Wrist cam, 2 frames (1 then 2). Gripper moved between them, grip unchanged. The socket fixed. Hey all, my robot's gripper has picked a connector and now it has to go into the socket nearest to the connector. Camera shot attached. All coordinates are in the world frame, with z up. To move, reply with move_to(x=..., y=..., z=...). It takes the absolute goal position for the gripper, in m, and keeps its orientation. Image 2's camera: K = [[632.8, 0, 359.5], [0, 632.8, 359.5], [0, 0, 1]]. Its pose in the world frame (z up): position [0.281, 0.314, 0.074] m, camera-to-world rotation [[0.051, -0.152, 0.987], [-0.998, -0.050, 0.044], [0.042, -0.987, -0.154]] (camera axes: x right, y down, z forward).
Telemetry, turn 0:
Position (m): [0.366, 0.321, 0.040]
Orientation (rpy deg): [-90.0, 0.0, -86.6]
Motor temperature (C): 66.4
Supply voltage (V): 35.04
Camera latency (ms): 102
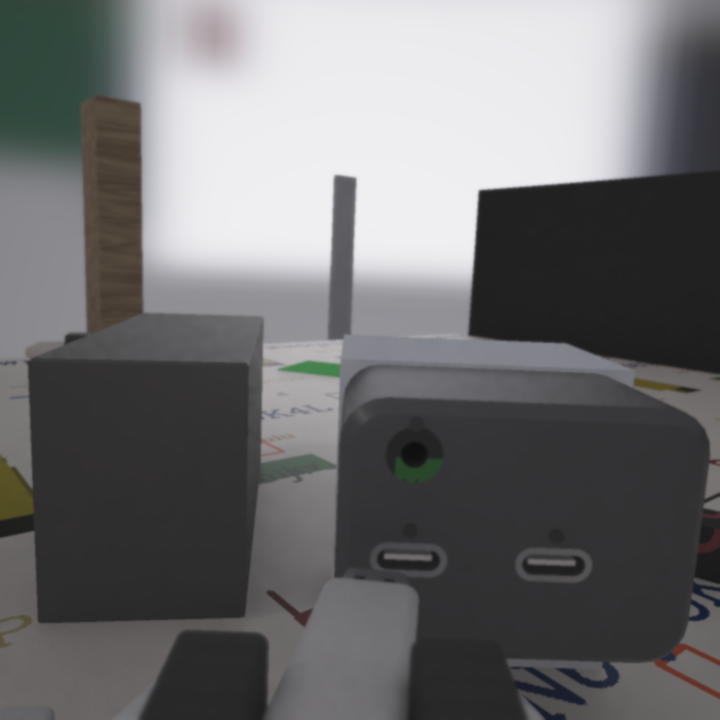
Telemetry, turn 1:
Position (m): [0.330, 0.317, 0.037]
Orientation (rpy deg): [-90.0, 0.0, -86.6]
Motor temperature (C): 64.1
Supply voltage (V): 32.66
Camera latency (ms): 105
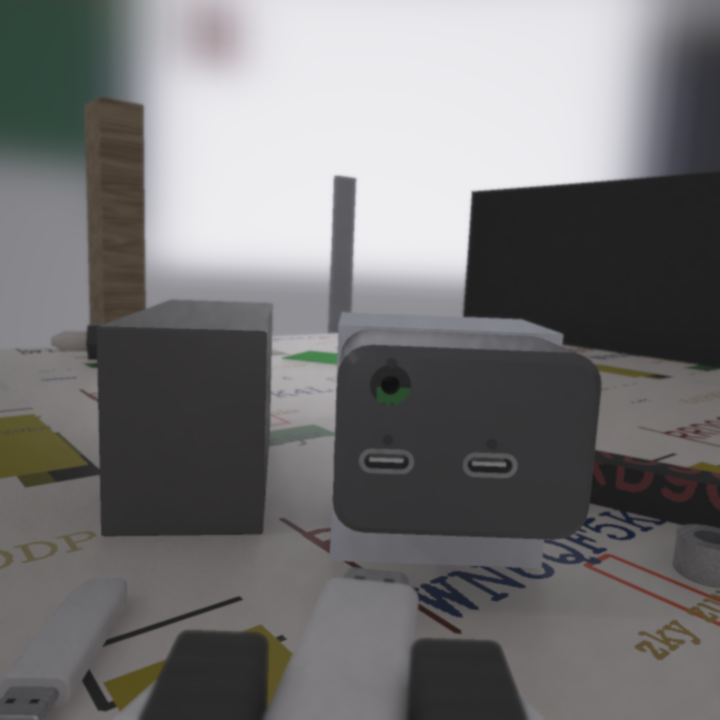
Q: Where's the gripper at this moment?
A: [0.330, 0.317, 0.037]

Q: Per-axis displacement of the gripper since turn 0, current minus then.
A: [-0.036, -0.004, -0.003]

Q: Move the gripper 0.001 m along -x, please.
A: move_to(x=0.329, y=0.317, z=0.037)

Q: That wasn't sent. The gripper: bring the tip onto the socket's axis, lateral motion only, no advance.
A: move_to(x=0.330, y=0.314, z=0.039)
